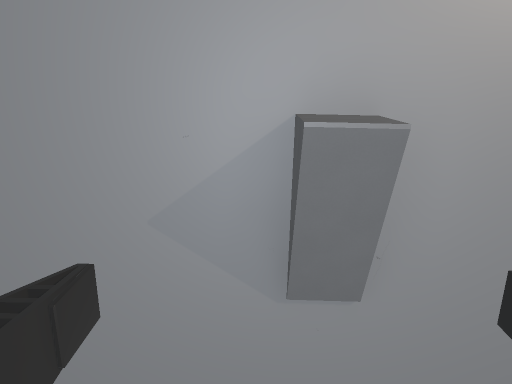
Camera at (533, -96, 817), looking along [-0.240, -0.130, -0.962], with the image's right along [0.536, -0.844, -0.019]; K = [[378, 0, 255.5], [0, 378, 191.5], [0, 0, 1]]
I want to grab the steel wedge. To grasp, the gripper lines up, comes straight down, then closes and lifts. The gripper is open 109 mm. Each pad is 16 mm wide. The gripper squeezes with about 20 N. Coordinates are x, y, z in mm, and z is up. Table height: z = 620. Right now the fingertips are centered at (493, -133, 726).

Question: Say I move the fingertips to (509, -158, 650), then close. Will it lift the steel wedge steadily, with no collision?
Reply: Yes.

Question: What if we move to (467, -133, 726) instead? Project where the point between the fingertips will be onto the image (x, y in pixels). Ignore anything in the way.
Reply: (248, 359)

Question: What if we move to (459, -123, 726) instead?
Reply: (203, 365)

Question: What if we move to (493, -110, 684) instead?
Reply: (235, 202)

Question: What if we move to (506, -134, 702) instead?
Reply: (316, 223)
